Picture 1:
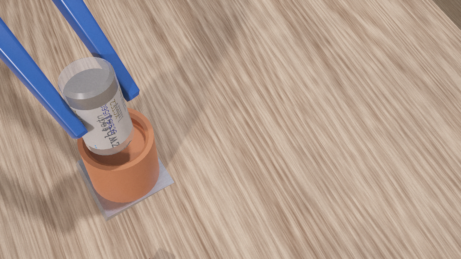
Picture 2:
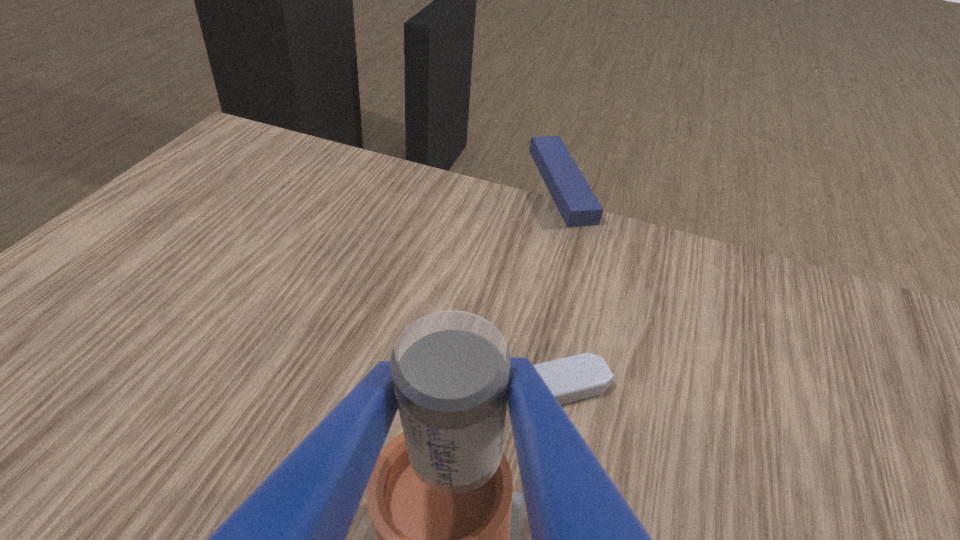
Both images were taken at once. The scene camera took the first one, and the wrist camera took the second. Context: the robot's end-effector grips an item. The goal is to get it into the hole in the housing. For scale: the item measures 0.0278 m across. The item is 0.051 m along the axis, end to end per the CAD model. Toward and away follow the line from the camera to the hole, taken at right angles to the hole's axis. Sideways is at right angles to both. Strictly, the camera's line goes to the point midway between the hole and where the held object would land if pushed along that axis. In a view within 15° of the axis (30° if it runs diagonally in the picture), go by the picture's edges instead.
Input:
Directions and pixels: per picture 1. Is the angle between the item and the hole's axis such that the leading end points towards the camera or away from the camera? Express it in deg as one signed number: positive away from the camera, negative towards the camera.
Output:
-5

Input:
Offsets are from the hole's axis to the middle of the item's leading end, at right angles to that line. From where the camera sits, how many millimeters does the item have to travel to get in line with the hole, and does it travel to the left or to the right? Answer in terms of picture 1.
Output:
3 mm, to the right

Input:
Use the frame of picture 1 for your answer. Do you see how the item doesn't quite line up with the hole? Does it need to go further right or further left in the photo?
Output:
It needs to go further right.

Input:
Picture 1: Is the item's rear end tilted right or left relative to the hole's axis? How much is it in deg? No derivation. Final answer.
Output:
left, 4 deg

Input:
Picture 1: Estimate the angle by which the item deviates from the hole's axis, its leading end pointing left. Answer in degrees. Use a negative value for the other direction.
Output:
-4

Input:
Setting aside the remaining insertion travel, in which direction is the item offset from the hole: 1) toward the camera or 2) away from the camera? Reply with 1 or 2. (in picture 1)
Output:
1

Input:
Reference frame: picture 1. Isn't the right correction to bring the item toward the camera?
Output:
No

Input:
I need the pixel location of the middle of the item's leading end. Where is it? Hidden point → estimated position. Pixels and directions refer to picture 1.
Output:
[110, 136]

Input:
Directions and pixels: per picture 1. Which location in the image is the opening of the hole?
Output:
[115, 137]

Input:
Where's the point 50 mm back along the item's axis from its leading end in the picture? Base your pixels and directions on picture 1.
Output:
[85, 76]

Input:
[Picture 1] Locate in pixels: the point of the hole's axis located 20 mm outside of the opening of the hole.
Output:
[110, 118]

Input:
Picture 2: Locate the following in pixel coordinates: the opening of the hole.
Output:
[439, 483]

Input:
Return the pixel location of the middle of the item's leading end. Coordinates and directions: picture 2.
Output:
[455, 449]

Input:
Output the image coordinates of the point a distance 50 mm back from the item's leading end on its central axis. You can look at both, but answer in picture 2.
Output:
[450, 355]

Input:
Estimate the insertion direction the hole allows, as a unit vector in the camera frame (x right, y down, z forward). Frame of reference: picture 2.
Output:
[0.01, 0.75, 0.67]

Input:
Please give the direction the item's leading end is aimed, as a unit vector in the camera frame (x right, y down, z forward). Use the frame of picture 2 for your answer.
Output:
[-0.01, 0.67, 0.74]

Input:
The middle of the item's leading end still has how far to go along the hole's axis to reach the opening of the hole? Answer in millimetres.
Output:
12 mm

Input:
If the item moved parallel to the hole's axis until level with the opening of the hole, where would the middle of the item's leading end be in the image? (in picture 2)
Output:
[457, 469]

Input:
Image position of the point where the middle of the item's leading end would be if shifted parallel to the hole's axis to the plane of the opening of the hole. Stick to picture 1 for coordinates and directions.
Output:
[113, 147]
